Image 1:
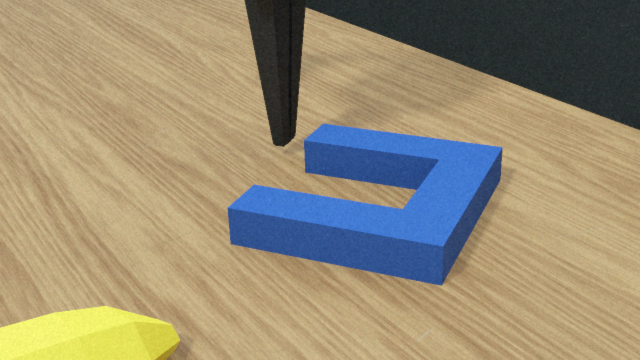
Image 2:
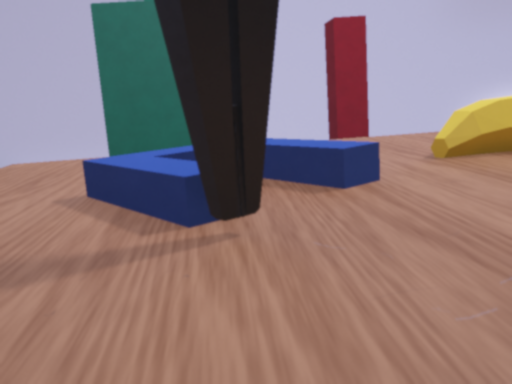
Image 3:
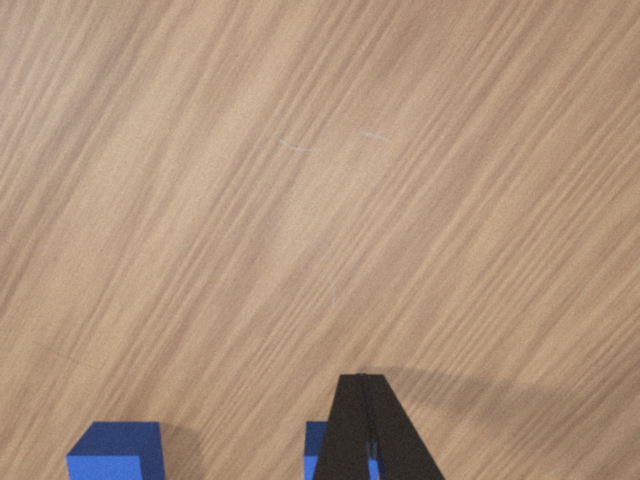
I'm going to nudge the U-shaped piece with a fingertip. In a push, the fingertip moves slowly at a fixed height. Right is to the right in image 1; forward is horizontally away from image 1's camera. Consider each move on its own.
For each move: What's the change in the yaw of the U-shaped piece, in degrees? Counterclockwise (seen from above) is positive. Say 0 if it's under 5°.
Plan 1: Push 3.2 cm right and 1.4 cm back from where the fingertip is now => -10
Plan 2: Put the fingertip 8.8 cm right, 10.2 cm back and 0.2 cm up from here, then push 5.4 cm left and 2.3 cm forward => -18
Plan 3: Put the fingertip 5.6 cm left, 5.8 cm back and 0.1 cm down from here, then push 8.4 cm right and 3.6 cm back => 24
